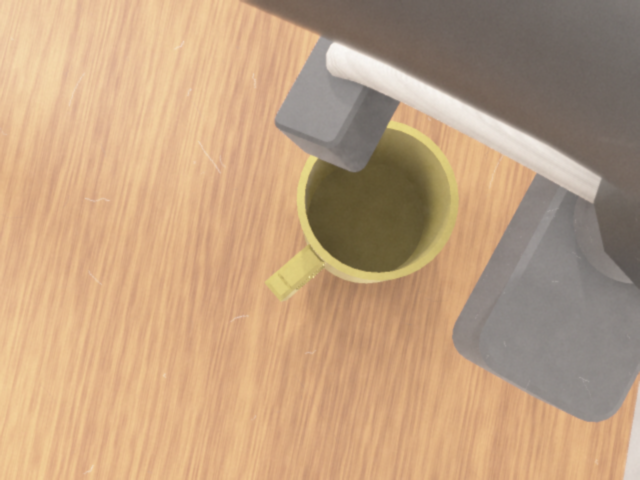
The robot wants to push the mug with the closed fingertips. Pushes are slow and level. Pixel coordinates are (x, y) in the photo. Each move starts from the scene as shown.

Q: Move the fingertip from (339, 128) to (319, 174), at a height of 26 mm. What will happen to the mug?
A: It slides, and turns counterclockwise by about 20° (seen from above).

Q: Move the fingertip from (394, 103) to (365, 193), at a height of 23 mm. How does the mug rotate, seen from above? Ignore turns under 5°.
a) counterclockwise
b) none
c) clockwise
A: b

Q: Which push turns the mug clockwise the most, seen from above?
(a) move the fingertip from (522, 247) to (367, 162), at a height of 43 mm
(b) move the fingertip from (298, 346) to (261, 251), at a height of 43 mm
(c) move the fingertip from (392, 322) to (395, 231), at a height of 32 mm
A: (b)
